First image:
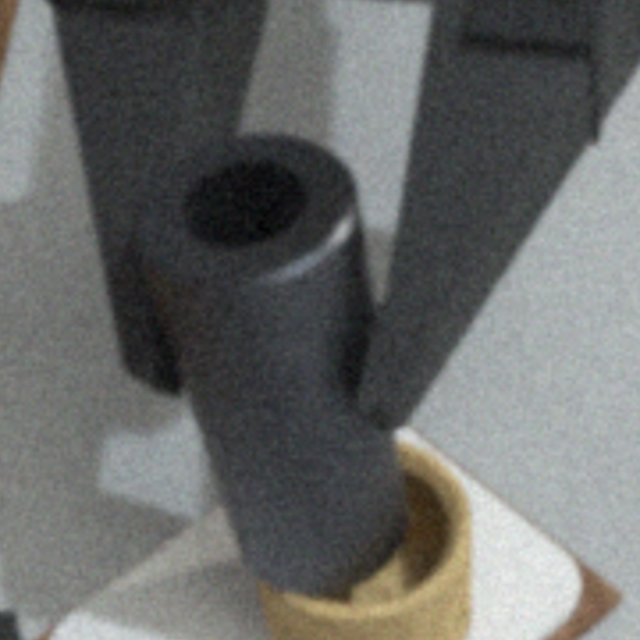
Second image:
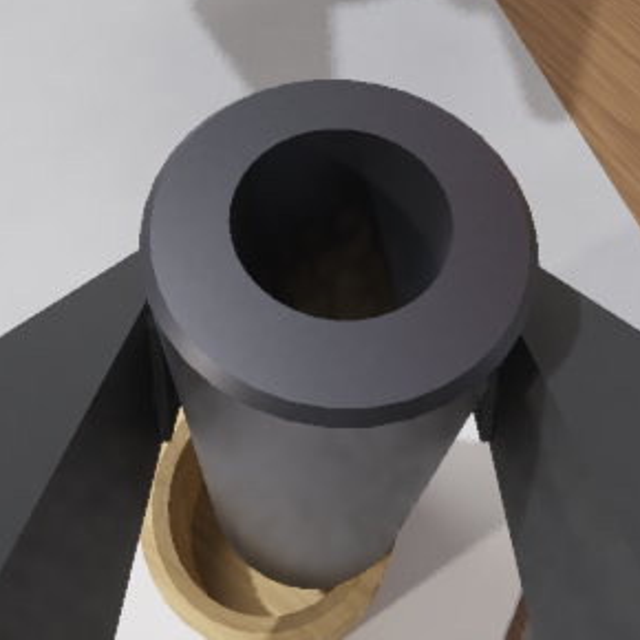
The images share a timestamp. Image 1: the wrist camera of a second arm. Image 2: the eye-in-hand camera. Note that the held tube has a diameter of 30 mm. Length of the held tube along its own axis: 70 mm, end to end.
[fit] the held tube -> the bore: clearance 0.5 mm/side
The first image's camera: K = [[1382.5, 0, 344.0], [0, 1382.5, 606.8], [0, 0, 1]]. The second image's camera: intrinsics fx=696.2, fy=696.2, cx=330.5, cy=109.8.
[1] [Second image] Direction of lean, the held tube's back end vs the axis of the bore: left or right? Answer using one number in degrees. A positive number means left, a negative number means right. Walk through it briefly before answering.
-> Tip at (311, 468)
50 mm back along its center line: (328, 326)
If it were straight, that would be at (300, 327)
The difference has a component of 27.7 px right
At about 10.41 px/mm, that's 27.7 / 10.41 = 2.7 mm
Its back end leans asin(2.7 / 50) = 3° that way, so its tip points left
Answer: -3

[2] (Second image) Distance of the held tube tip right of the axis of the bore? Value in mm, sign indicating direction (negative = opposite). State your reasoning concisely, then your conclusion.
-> Tip at (311, 468), bore at (270, 487)
Gap along the axis ≈ 1.2 mm
Pushed straight in, it lands at (311, 471)
Its miss has a component of 40.7 px right
Scale that way ≈ 6.66 px/mm
Offset = 40.7 / 6.66 = 6.1 mm
Answer: 6.1

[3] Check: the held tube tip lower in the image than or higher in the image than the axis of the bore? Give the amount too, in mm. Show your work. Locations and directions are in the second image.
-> Tip at (311, 468), bore at (270, 487)
Gap along the axis ≈ 1.2 mm
Pushed straight in, it lands at (311, 471)
Its miss has a component of 16.6 px up in the image
Scale that way ≈ 7.34 px/mm
Offset = 16.6 / 7.34 = 2.3 mm
Answer: higher, 2.3 mm
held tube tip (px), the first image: (321, 523)
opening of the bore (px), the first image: (359, 523)
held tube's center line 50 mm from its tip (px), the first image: (270, 312)
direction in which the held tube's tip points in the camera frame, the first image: [0.13, 0.55, 0.83]
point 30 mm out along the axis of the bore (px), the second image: (253, 423)
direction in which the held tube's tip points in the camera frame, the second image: [-0.05, 0.66, 0.75]
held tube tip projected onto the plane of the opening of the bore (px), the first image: (322, 527)

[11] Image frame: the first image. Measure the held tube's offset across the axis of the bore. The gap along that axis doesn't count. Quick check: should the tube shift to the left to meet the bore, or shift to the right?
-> It should shift to the right.

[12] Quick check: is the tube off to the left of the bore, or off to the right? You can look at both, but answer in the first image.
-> It's off to the left.
